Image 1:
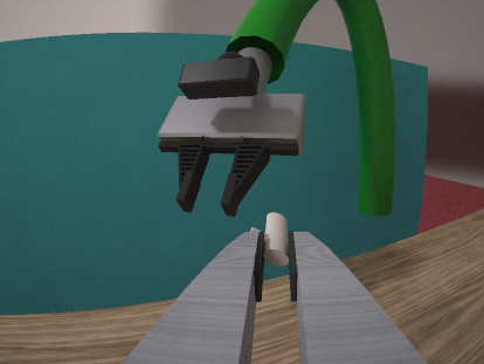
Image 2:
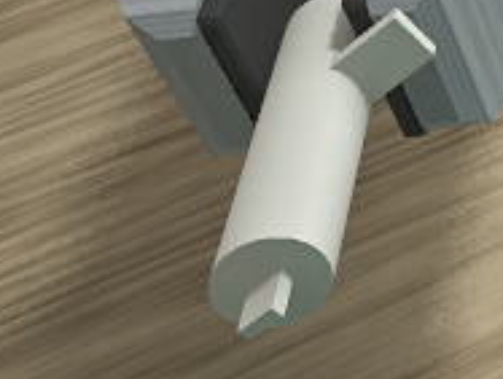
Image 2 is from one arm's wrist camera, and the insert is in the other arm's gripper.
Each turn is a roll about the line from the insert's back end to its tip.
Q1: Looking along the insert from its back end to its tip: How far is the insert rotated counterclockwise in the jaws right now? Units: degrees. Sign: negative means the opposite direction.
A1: -27

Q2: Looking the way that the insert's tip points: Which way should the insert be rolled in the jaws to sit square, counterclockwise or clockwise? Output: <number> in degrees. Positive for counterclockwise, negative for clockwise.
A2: +27

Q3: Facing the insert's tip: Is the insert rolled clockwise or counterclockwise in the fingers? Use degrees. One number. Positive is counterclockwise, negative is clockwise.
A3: +27
